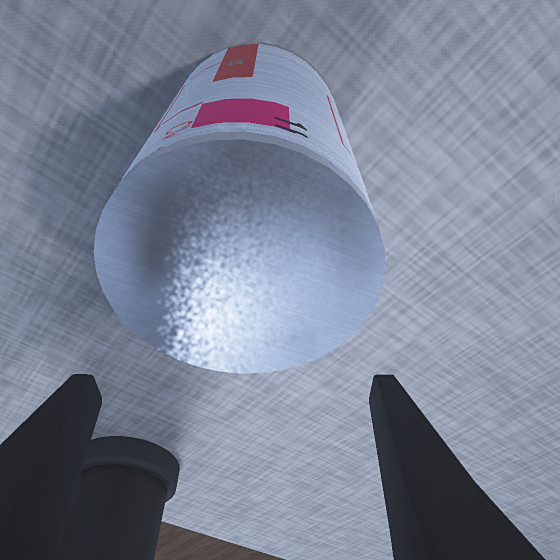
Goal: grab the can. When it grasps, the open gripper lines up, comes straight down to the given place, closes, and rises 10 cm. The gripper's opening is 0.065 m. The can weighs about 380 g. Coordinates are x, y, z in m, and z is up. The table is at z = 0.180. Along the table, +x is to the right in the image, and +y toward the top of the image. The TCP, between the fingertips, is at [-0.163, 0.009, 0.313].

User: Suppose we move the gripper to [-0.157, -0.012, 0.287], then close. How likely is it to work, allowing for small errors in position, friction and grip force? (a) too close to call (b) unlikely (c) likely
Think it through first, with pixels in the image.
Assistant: Open fingertips: [161, 361] and [366, 361]
Their height above the table: 0.107 m
Way in: clear.
The fingers overlap it by 0.003 m from their tips.
They meet a corner or a slope.
That's too steep for friction to hold.
Answer: b

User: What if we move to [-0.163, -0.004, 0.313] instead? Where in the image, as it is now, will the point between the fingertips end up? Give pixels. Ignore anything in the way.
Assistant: [238, 420]

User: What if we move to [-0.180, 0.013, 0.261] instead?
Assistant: [192, 249]

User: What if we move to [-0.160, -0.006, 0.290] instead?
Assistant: [251, 359]

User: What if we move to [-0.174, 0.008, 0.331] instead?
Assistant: [172, 464]
